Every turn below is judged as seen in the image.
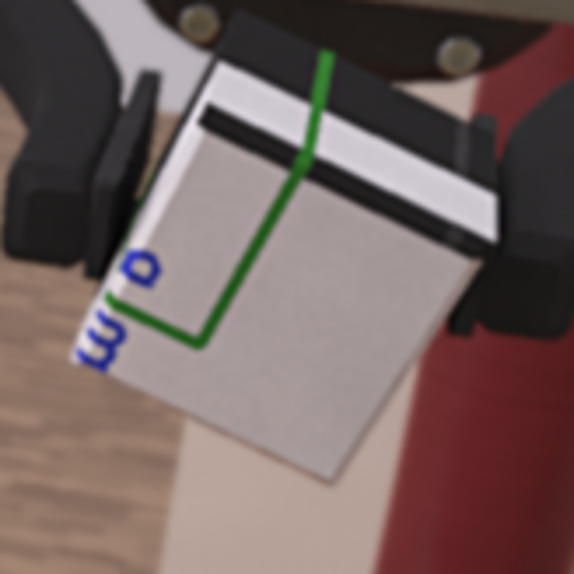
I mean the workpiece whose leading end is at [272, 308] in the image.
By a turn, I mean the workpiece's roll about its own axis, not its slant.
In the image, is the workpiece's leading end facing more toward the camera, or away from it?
Toward

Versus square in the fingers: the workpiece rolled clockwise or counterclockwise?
Clockwise

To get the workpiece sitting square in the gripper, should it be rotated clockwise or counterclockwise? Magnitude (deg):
18.5 degrees counterclockwise
